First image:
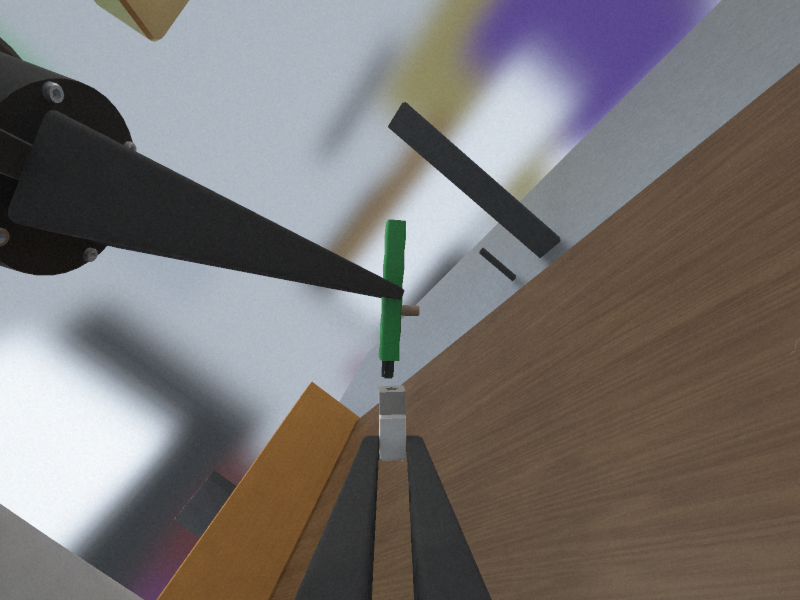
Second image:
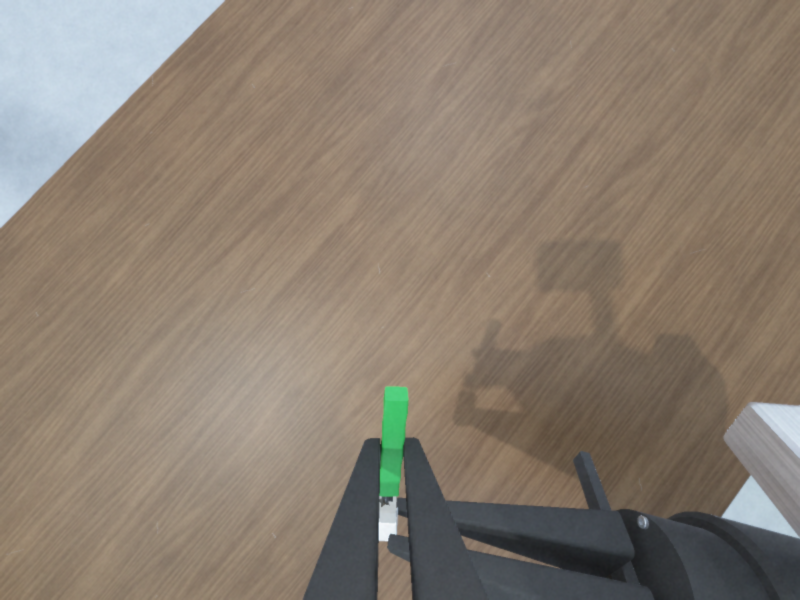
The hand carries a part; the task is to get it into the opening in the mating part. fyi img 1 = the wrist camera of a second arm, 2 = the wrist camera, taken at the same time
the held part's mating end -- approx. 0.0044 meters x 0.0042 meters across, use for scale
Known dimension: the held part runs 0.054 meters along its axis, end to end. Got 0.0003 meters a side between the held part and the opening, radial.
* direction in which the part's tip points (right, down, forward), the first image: [-0.05, 1.00, 0.06]
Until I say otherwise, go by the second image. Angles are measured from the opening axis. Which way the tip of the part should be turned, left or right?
It should be turned to the right.
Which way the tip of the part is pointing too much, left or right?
It points too much to the left.
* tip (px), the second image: [387, 498]
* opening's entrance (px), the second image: [384, 500]
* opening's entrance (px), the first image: [391, 388]
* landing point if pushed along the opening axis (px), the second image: [388, 504]
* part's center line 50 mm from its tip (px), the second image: [395, 403]
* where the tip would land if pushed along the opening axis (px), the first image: [387, 390]
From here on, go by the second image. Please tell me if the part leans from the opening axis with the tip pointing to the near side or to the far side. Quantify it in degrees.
near side, 3°
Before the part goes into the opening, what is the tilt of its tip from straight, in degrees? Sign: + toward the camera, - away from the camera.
+3°
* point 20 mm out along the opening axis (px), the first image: [390, 332]
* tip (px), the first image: [387, 377]
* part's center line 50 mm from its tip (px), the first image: [395, 233]
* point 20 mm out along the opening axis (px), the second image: [382, 471]
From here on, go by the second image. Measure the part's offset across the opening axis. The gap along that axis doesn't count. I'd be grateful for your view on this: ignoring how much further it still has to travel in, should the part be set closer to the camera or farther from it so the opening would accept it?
farther
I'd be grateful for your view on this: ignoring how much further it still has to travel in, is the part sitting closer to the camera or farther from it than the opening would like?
closer
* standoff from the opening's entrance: 4 mm
